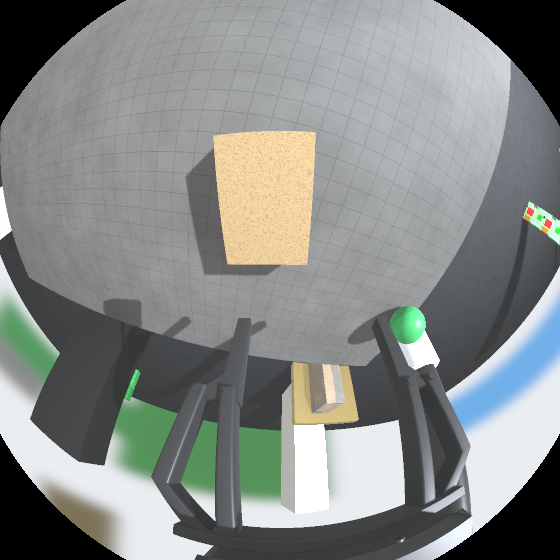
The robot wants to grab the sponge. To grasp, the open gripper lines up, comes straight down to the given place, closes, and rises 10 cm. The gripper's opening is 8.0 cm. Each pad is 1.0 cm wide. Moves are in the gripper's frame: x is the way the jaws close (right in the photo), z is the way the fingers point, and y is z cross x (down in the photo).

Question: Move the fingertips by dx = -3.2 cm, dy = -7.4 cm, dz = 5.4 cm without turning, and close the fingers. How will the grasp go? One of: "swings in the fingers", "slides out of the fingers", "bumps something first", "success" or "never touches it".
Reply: success

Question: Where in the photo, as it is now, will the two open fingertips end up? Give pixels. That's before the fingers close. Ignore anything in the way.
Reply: (210, 184) and (328, 183)

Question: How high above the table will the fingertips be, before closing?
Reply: 1.3 cm

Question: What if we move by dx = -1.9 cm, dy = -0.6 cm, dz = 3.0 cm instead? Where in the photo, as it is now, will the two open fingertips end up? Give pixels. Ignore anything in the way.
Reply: (229, 285) and (339, 287)

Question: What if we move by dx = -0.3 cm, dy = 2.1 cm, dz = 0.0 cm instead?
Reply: (249, 342) and (360, 341)
